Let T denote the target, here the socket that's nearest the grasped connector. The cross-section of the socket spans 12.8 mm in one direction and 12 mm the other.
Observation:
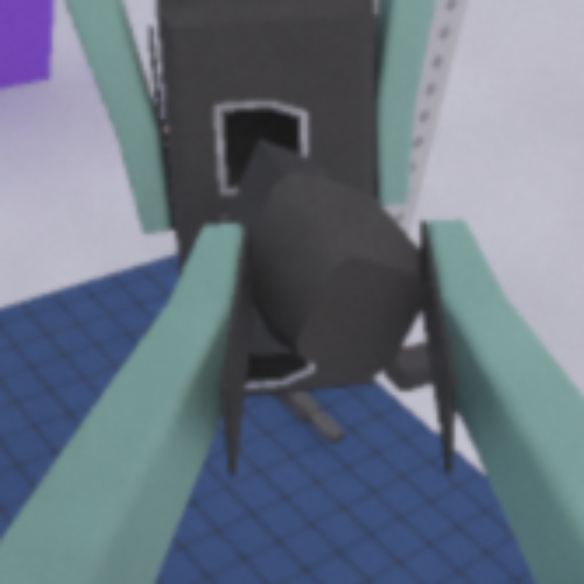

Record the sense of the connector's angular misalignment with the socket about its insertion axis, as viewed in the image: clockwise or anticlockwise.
clockwise

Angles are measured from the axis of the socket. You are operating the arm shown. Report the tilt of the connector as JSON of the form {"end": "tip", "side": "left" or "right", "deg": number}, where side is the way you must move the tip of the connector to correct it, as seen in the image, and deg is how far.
{"end": "tip", "side": "right", "deg": 9}

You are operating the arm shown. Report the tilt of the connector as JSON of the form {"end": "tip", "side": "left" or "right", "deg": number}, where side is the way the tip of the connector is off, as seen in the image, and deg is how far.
{"end": "tip", "side": "left", "deg": 9}

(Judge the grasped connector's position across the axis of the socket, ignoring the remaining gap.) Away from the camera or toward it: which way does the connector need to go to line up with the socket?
away

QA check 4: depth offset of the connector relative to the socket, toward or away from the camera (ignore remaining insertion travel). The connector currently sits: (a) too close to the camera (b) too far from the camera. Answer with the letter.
a
